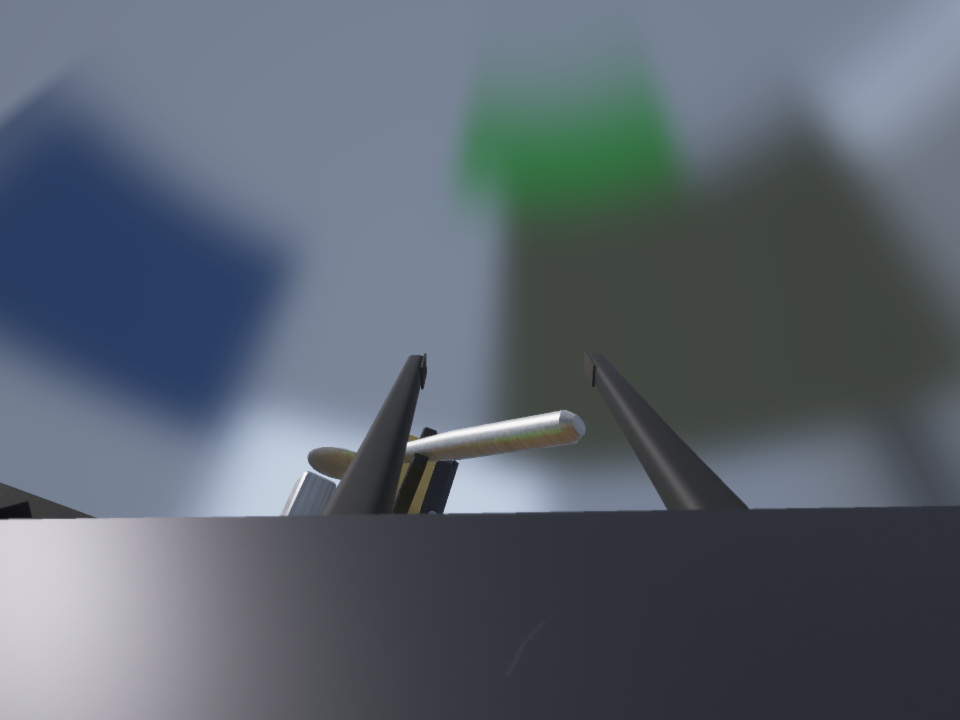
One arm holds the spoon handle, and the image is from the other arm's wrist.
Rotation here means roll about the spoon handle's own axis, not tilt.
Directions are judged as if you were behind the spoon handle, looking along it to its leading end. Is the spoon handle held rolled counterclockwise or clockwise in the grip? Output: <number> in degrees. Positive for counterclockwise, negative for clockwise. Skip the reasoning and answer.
5

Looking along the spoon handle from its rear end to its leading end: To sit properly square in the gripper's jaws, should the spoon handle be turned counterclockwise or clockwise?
Clockwise

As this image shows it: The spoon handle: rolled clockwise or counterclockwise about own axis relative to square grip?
Clockwise
